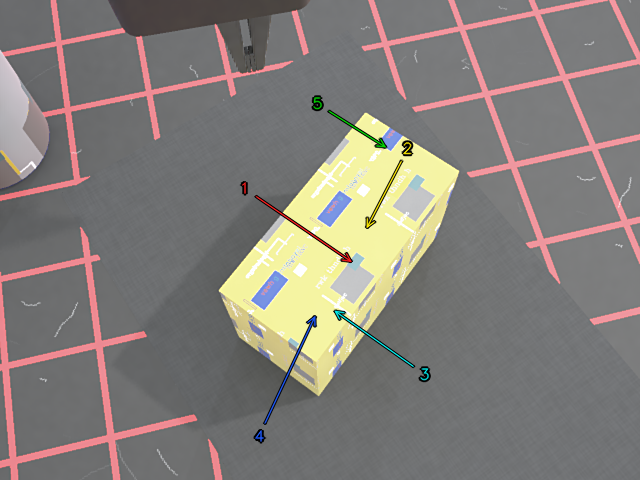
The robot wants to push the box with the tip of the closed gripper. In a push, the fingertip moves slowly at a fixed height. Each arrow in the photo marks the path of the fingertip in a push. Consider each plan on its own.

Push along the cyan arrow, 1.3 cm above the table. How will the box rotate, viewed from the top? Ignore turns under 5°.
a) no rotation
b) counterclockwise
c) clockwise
c

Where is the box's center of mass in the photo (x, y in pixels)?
(341, 260)

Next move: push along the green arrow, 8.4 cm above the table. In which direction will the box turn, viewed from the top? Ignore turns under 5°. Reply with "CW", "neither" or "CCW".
CW
